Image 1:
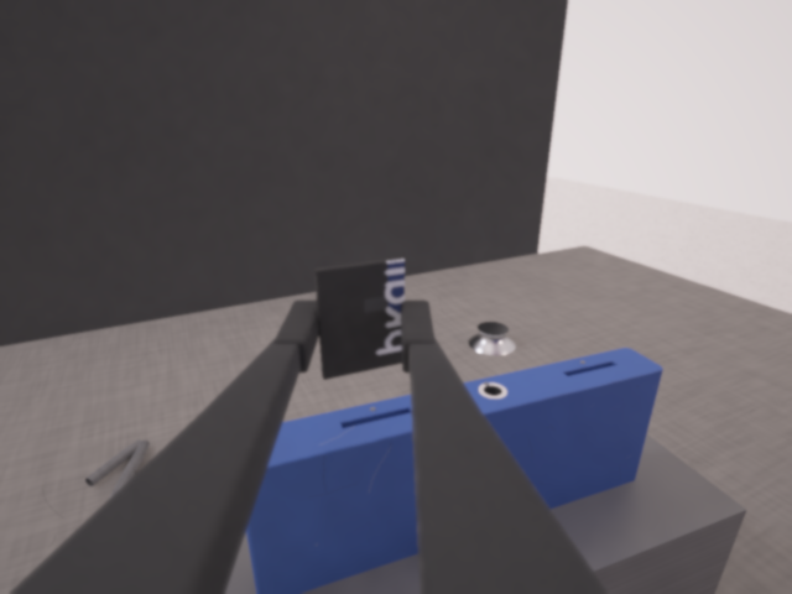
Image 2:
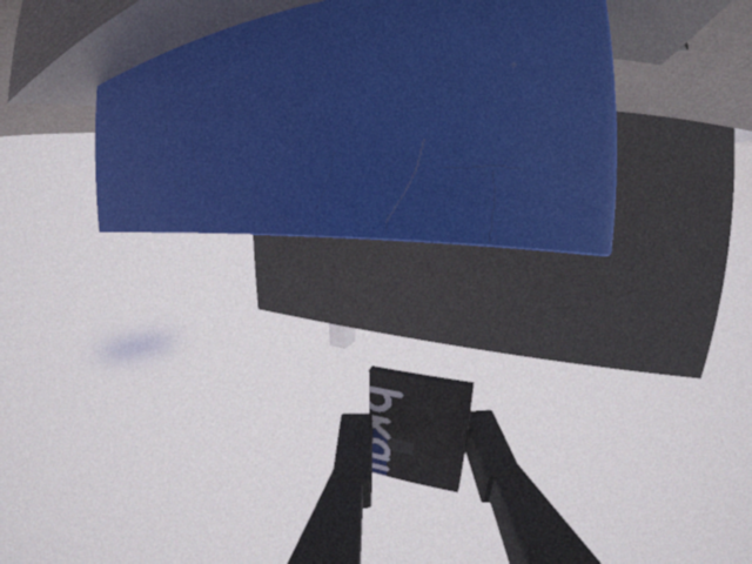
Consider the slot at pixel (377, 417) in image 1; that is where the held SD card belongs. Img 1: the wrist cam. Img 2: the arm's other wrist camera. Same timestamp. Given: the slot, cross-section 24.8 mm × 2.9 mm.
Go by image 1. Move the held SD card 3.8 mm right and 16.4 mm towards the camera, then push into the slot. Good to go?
No. That move goes the wrong way. Shift the held SD card 3.8 mm right and 16.4 mm away from the camera. Then slide it straight in.

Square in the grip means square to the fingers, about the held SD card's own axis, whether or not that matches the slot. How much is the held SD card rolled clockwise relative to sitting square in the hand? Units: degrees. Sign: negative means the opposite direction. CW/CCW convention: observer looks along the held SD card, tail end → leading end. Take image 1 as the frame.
-22
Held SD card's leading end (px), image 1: [363, 370]
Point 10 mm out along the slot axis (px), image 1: [376, 392]
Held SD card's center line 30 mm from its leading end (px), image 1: [360, 271]
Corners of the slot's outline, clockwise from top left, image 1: [340, 422], [409, 407], [412, 411], [342, 427]
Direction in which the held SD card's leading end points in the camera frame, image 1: [0.00, 0.92, 0.39]
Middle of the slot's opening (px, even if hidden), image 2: [405, 234]
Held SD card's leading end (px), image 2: [420, 375]
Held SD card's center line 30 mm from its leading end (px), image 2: [414, 475]
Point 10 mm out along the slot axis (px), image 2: [404, 275]
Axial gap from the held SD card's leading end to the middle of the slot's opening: 28.9 mm
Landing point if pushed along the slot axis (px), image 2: [425, 245]
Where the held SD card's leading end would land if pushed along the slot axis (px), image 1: [366, 450]
